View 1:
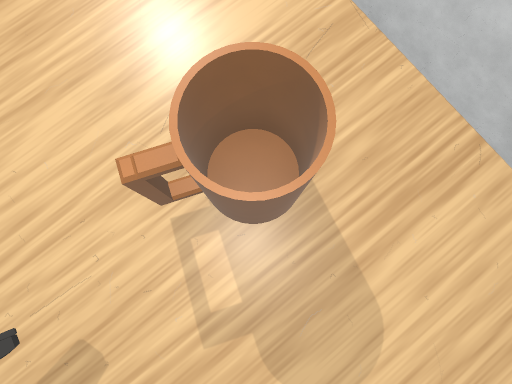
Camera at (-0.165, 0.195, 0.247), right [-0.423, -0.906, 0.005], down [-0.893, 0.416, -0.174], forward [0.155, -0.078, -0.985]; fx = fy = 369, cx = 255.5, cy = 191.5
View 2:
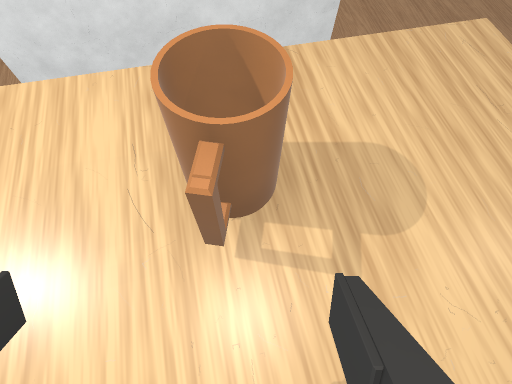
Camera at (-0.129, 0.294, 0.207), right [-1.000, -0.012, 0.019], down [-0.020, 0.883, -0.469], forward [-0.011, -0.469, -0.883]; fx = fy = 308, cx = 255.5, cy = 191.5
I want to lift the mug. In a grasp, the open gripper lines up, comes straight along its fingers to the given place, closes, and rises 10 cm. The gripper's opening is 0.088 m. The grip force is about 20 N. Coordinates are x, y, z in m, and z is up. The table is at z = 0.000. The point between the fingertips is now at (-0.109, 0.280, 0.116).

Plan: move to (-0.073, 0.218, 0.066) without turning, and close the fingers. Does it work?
Yes.

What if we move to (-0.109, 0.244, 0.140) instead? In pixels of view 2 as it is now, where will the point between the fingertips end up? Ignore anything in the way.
(175, 143)

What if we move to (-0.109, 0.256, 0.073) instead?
(204, 256)

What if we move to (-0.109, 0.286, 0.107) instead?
(182, 323)
